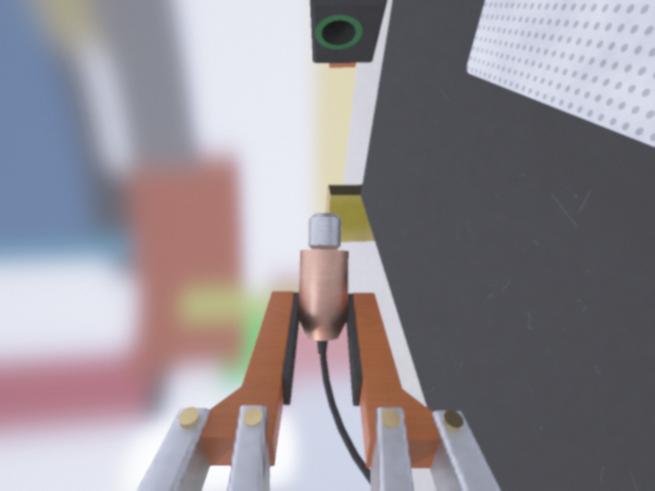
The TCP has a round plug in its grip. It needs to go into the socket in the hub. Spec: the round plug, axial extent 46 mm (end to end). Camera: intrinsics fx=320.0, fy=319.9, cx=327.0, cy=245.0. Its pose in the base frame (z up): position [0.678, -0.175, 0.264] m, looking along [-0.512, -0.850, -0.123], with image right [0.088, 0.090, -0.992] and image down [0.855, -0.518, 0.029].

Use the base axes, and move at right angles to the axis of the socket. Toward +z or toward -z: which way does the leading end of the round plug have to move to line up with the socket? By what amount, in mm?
-z, 6 mm
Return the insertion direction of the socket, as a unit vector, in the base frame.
[-0.89, 0.46, -0.01]
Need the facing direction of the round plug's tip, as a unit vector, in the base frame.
[-0.89, 0.46, -0.06]
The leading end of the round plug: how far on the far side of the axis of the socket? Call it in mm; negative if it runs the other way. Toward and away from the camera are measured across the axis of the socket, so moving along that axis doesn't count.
7
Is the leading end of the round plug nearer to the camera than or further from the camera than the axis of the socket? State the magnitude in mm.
Further, 7 mm
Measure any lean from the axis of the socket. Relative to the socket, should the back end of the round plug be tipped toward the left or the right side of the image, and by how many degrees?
Toward the right side, 3 degrees
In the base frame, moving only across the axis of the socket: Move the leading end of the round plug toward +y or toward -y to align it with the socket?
+y
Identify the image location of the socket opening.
(338, 33)
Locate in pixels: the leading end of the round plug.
(325, 214)
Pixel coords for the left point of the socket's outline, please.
(321, 33)
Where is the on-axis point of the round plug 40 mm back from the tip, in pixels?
(322, 319)
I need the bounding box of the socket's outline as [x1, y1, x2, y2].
[321, 20, 356, 45]
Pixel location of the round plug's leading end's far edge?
(325, 216)
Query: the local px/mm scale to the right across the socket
2.7
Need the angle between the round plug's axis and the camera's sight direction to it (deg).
80°
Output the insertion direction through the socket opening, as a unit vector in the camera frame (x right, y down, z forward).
[-0.02, -1.00, 0.06]
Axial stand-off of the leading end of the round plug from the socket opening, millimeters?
67 mm
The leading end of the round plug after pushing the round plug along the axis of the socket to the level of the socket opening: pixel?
(321, 47)
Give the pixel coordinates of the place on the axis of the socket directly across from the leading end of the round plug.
(343, 210)
